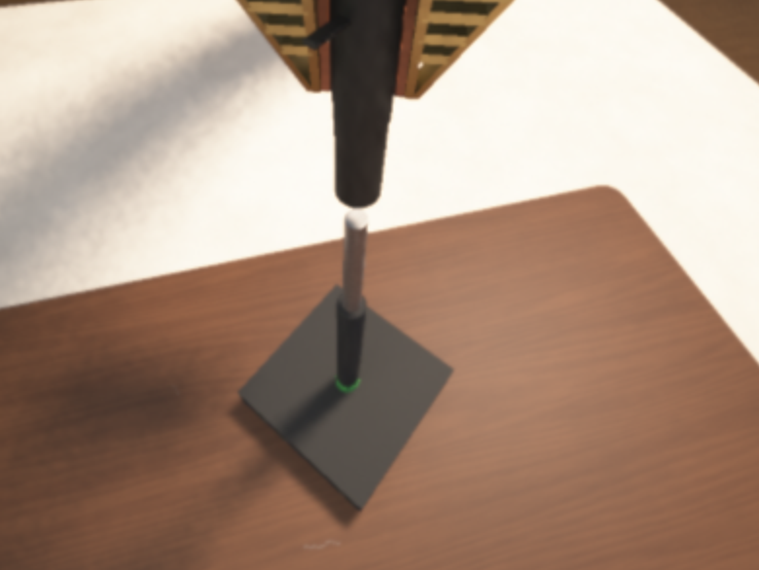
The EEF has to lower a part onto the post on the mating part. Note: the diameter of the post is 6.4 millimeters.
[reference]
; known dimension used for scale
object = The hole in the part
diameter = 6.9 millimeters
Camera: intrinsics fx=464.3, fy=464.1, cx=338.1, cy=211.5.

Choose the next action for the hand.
It's lined up and straight, so guide it straight on.
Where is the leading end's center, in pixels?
(357, 191)
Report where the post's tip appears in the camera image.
(356, 218)
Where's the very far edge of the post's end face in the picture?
(356, 208)
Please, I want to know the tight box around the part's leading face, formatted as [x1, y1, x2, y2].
[334, 173, 381, 210]
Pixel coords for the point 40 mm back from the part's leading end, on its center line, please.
(365, 38)
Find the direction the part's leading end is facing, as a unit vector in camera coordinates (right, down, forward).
[0.00, 0.60, 0.80]
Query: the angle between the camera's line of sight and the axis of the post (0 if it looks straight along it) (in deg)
36°
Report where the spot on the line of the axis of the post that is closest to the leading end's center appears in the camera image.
(357, 191)
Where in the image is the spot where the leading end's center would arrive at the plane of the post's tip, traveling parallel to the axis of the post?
(356, 218)
